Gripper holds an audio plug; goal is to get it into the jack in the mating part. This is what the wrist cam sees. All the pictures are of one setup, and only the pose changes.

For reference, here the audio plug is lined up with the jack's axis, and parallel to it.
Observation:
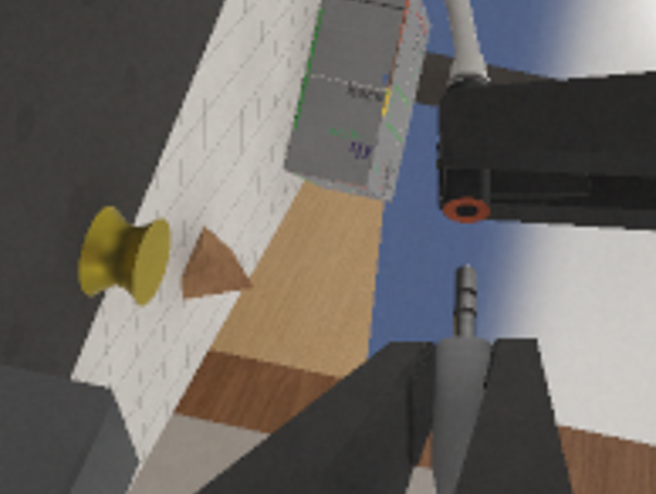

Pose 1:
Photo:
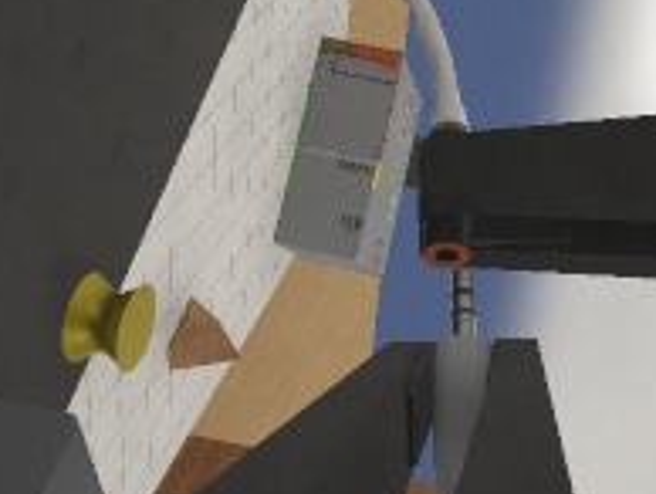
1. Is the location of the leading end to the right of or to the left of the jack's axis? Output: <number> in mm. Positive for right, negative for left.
3

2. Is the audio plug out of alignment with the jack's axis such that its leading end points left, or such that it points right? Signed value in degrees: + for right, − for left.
-1

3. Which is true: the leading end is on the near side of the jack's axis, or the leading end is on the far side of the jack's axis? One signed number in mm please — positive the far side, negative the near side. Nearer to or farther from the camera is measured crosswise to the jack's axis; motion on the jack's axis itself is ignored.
-2

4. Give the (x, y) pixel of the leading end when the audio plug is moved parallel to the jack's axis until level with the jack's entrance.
(463, 249)

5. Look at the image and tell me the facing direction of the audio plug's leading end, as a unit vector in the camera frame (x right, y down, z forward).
[-0.04, -0.83, 0.56]

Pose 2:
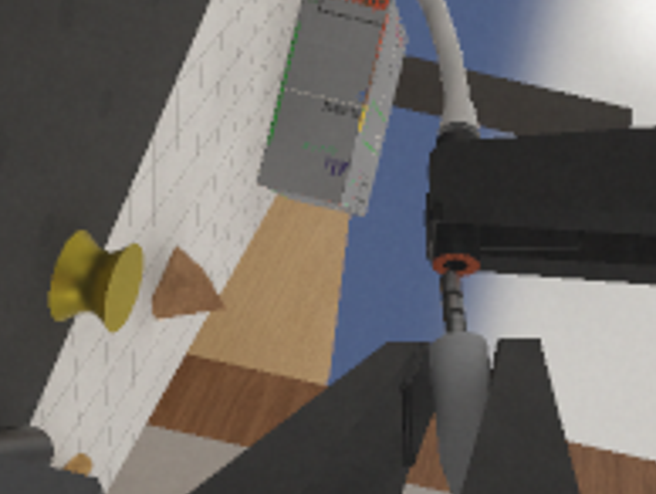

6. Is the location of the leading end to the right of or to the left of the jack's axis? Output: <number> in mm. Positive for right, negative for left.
-1

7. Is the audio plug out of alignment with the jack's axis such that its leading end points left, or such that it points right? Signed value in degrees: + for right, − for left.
-7

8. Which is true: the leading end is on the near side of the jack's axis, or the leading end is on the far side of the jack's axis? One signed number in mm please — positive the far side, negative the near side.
0

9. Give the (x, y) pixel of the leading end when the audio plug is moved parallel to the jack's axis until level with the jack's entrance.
(449, 265)

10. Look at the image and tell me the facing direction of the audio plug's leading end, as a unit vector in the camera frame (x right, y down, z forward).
[-0.14, -0.79, 0.60]

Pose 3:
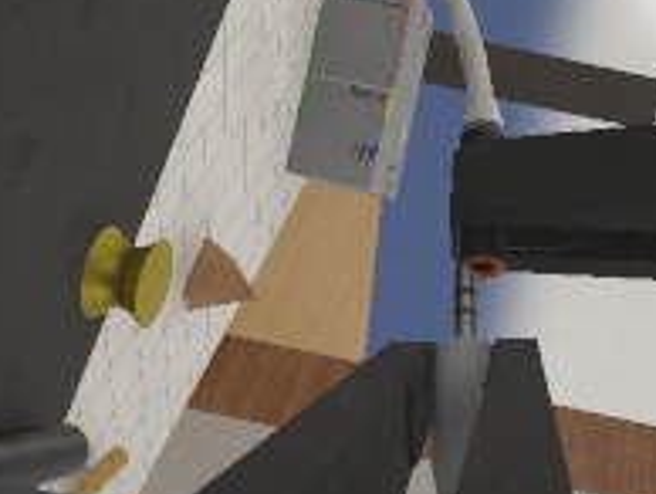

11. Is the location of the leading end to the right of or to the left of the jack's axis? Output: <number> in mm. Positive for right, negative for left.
-3

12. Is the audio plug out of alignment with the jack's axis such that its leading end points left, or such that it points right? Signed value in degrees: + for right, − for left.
0

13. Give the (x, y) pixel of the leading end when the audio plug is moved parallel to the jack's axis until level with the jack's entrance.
(465, 267)

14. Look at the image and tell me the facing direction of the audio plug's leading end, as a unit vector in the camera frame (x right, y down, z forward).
[-0.02, -0.88, 0.48]

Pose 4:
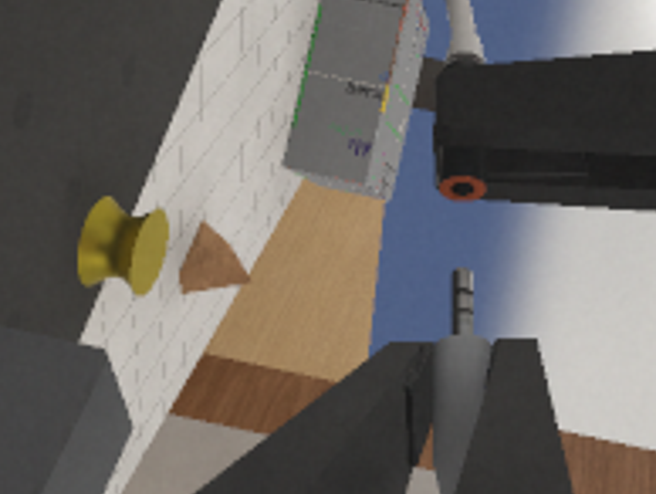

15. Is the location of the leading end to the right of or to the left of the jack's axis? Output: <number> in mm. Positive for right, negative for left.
0

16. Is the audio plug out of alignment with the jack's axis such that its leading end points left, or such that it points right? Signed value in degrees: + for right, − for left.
-2

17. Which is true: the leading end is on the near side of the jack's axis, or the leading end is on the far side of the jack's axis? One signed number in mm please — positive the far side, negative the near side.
3

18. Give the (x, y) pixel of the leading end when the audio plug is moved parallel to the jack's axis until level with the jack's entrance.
(463, 197)

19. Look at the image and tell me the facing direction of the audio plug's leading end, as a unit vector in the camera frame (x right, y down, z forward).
[-0.05, -0.84, 0.55]

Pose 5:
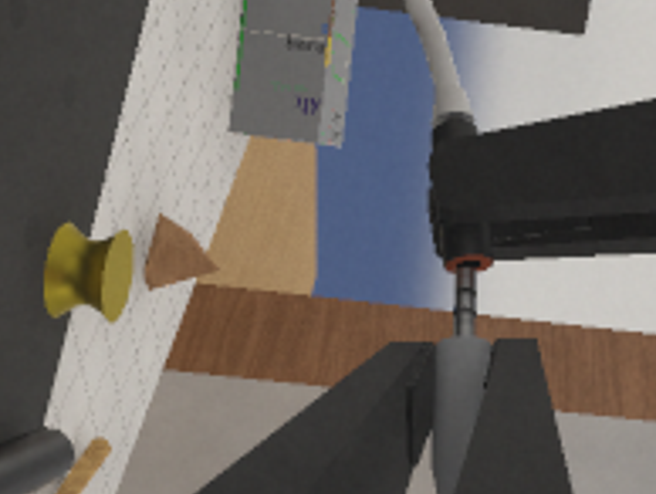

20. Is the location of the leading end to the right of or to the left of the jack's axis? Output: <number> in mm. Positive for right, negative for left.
-1

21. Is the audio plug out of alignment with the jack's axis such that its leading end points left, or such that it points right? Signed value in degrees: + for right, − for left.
6

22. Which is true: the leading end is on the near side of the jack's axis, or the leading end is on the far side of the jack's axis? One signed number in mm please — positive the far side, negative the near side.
1

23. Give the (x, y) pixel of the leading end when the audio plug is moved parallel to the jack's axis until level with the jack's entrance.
(465, 267)

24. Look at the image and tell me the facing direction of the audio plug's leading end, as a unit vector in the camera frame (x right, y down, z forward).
[-0.02, -0.86, 0.51]

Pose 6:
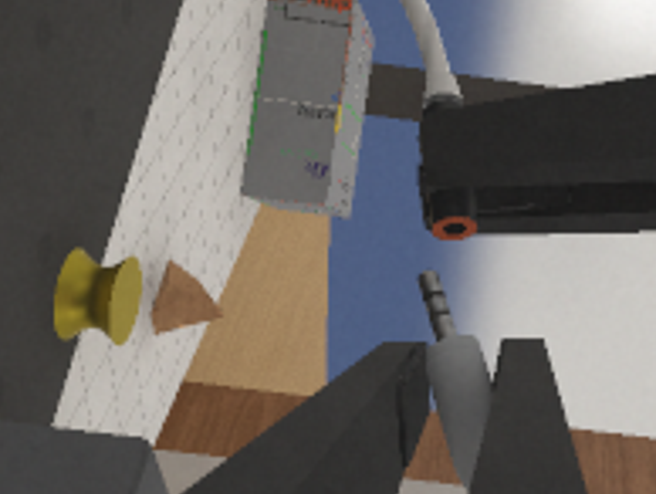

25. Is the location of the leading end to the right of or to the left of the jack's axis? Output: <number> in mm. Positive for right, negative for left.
-5

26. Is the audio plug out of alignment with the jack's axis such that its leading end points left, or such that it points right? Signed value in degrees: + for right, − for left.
-11

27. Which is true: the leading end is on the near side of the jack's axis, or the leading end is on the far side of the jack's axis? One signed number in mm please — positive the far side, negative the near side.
-5

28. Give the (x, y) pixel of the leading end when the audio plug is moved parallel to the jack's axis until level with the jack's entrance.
(422, 216)

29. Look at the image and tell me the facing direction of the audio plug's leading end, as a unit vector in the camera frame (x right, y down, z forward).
[-0.31, -0.82, 0.48]
